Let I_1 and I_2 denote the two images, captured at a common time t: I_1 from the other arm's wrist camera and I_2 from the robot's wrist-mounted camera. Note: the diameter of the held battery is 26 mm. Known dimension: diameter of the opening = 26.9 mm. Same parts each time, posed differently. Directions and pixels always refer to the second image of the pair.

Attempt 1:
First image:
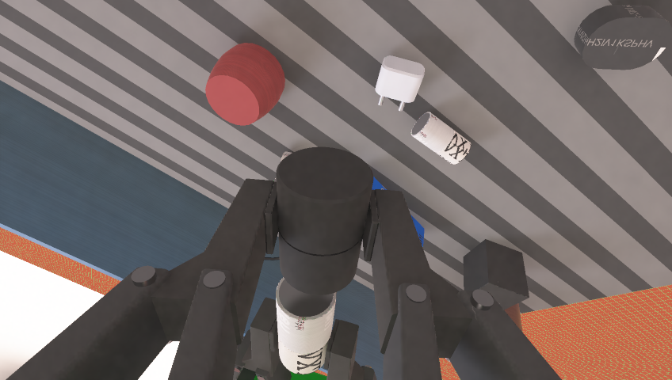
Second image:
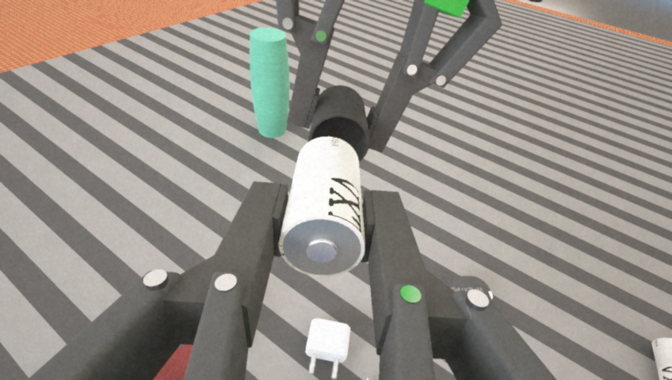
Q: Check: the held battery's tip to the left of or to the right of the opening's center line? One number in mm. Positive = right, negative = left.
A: -4.4

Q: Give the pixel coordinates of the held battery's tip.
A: (328, 164)

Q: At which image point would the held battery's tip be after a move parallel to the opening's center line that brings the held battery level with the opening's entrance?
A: (329, 142)

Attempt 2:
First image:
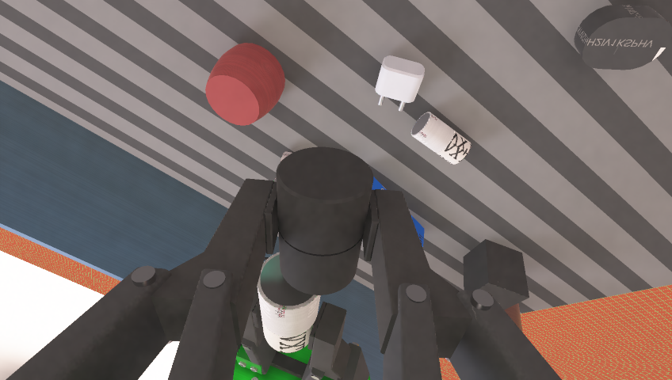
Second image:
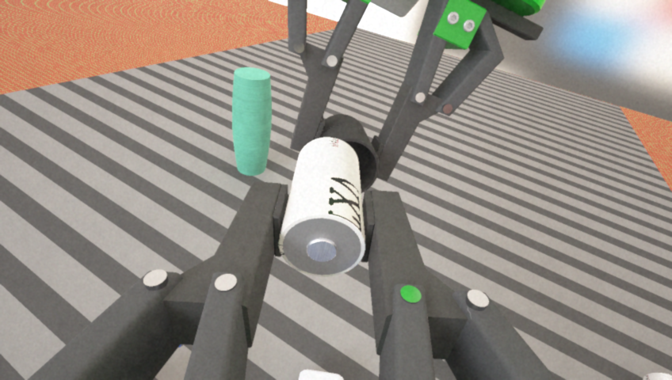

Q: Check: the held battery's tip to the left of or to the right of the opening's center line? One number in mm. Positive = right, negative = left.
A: -8.1

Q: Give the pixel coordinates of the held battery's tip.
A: (328, 164)

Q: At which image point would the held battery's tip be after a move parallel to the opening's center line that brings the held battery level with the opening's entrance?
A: (327, 157)

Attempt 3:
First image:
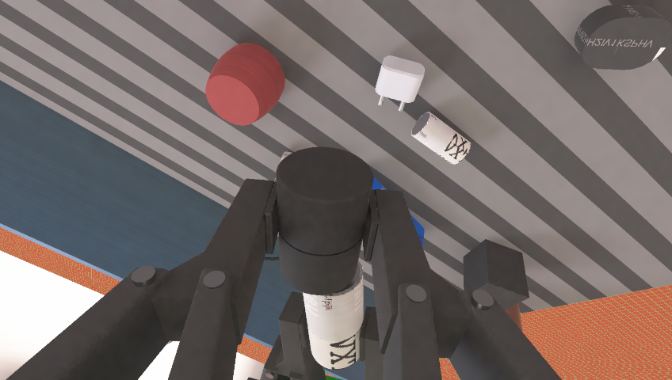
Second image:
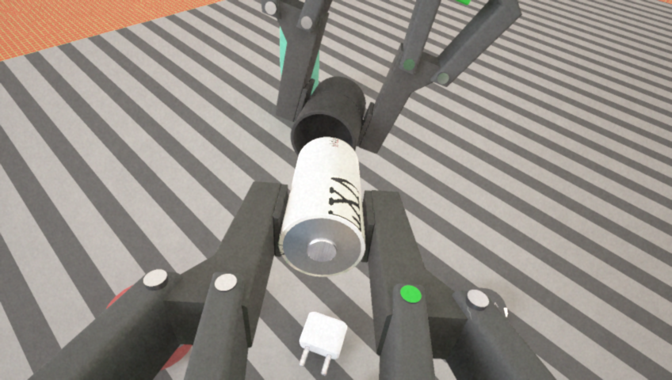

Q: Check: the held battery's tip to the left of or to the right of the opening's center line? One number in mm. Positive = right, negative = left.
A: 5.7

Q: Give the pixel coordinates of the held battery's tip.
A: (328, 164)

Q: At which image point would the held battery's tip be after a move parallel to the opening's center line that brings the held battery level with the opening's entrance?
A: (332, 153)

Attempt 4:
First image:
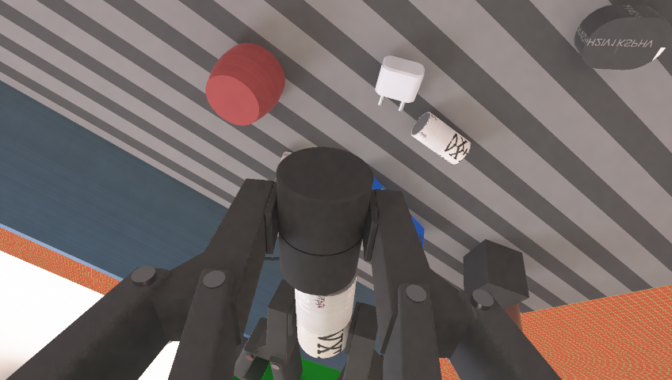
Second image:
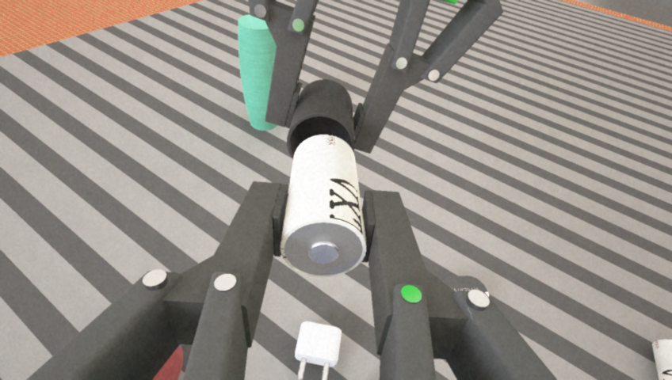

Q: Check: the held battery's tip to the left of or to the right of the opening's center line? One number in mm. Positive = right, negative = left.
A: 2.3

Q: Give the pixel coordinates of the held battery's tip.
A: (324, 161)

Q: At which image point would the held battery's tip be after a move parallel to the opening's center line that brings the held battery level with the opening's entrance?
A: (325, 153)

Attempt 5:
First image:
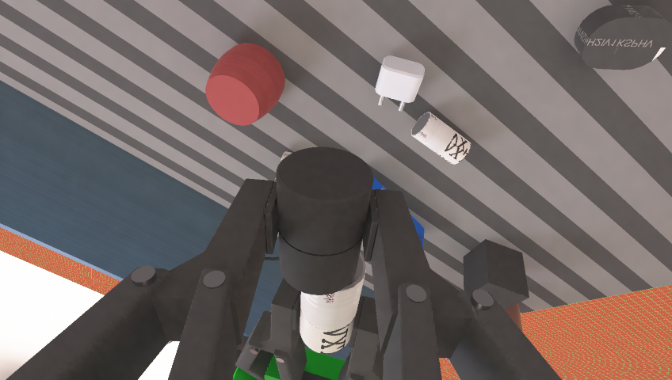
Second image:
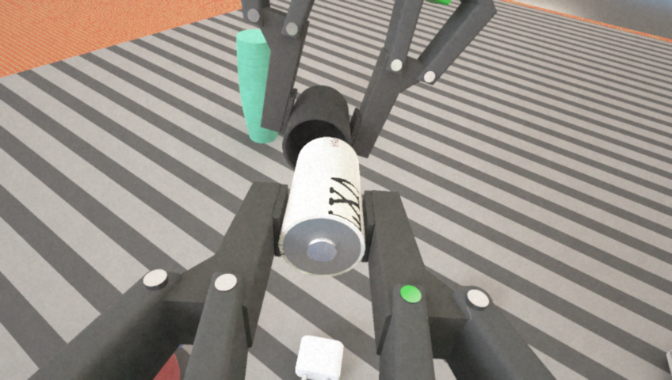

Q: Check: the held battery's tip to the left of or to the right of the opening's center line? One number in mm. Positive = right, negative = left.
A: 5.5

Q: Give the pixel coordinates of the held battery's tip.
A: (328, 164)

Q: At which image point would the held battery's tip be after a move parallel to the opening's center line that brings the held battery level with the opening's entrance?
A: (328, 160)
